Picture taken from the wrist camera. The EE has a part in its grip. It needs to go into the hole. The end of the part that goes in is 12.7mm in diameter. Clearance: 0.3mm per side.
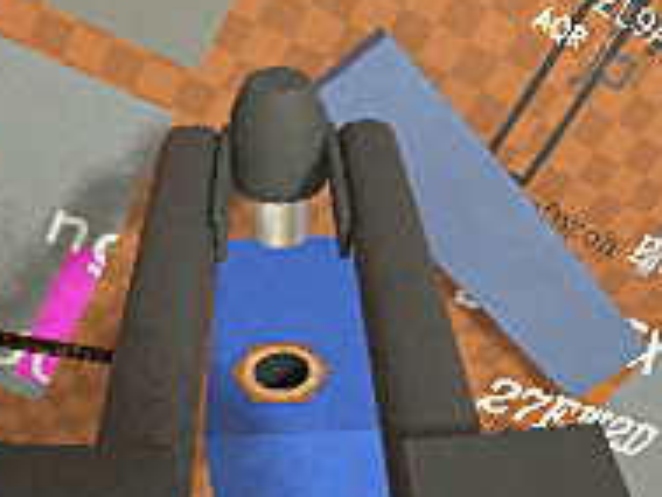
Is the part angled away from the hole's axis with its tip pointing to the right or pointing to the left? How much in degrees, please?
0°
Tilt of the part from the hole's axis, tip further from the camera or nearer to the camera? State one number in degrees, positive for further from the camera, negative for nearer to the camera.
0
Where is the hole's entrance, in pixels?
[281, 371]
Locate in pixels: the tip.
[281, 236]
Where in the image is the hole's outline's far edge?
[280, 352]
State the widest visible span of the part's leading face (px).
42 px
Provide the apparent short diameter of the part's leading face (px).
24 px
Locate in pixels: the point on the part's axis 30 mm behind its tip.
[277, 106]
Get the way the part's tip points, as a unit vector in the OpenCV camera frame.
[0.03, 0.90, 0.44]
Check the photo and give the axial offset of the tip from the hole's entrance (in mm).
38 mm
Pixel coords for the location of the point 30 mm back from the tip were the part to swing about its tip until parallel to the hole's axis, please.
[277, 106]
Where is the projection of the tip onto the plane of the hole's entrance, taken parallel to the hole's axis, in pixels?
[286, 368]
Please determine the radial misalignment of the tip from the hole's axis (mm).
2 mm
